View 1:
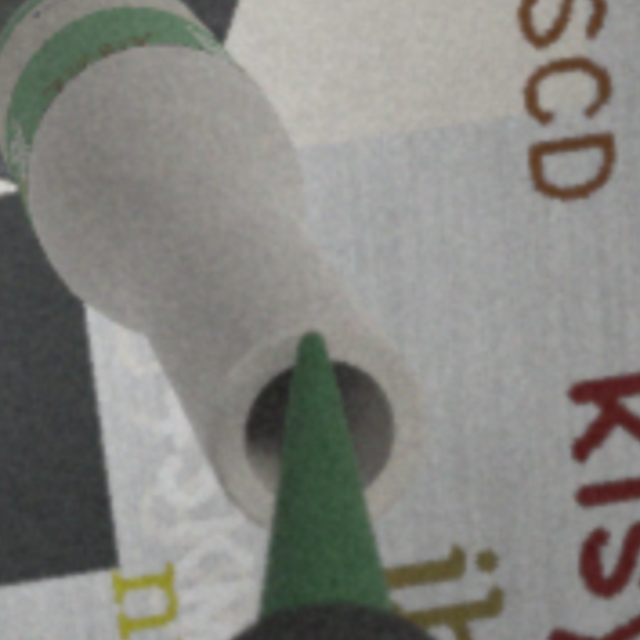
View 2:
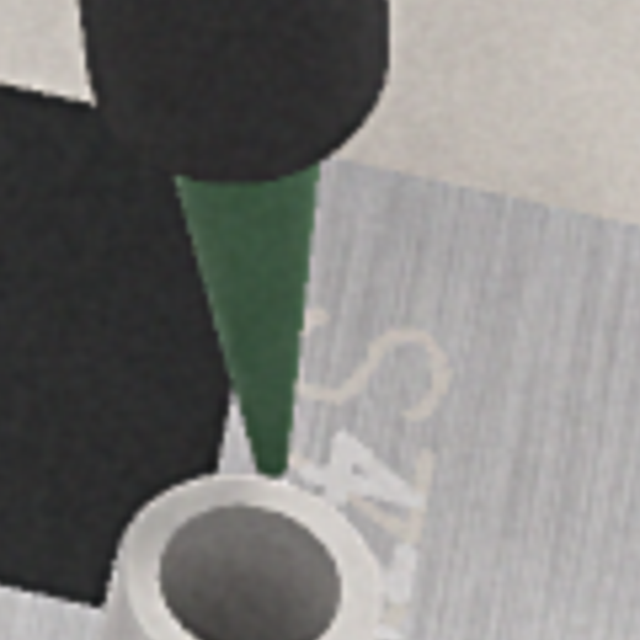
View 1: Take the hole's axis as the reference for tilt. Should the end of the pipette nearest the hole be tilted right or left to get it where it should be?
left
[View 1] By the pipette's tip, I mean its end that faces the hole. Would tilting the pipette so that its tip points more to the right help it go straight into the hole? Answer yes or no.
no
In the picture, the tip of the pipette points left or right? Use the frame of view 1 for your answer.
right
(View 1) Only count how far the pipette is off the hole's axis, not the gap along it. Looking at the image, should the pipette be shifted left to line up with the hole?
No
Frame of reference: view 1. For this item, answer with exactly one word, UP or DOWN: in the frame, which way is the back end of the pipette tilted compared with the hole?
DOWN
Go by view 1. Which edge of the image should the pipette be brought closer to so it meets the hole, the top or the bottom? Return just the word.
bottom
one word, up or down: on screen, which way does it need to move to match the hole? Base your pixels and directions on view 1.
down
